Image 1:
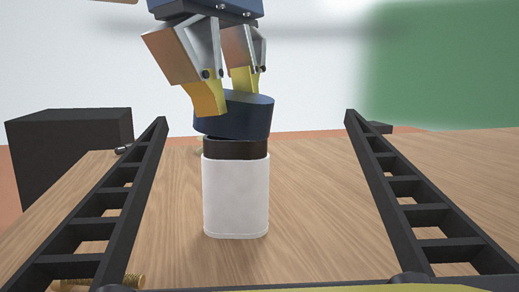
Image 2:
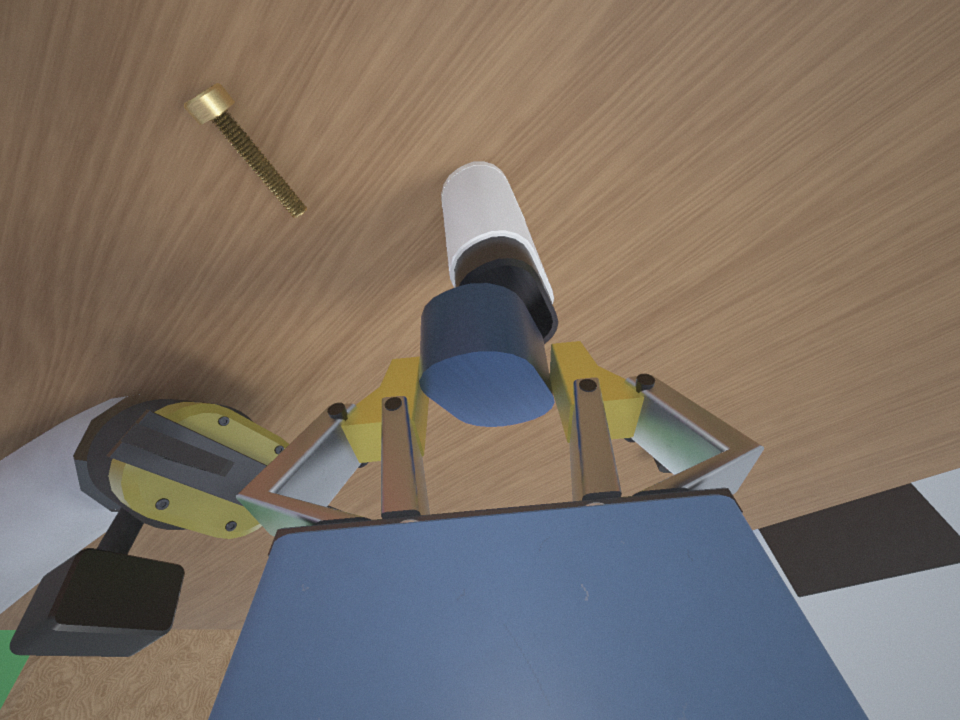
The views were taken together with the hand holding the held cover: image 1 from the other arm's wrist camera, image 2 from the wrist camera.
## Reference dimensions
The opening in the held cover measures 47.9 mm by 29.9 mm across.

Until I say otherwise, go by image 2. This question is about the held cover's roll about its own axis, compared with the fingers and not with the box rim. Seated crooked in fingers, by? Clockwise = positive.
-21°
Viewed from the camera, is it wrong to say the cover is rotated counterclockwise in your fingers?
No
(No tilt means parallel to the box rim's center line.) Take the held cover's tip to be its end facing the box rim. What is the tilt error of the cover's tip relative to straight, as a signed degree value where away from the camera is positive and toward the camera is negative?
-9°
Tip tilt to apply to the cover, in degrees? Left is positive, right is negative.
+5°
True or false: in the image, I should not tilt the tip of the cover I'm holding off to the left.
False
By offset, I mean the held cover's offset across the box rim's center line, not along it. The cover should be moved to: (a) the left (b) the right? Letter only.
b
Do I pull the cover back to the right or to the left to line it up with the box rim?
right
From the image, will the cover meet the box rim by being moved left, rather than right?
No
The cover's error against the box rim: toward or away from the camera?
Away
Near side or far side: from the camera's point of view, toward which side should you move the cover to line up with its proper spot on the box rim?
Near side
